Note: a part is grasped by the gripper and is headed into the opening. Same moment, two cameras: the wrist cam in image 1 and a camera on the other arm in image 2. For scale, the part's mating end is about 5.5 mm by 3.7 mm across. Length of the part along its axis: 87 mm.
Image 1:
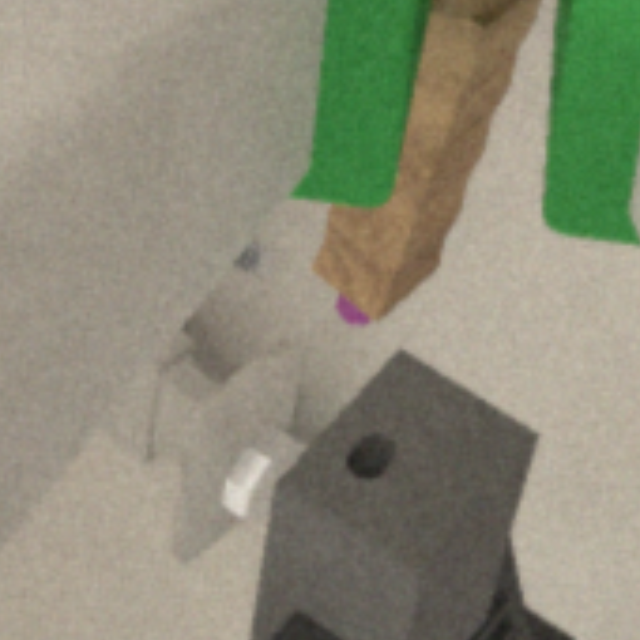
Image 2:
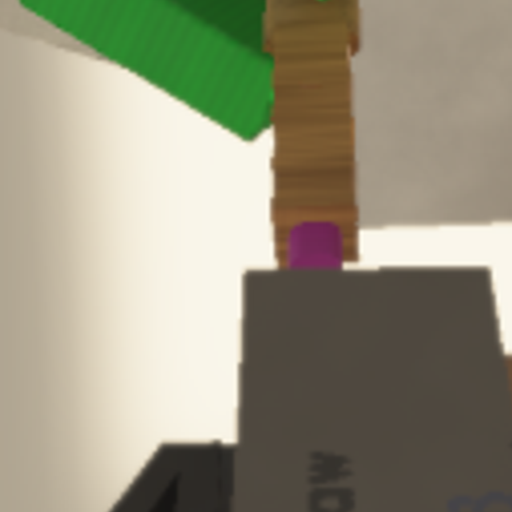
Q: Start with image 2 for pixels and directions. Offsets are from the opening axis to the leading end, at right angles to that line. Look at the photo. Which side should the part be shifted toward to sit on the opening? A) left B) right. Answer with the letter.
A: B
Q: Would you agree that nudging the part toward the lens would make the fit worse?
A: No
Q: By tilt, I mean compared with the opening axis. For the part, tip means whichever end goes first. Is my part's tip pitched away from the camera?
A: Yes.
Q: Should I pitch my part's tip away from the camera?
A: No.
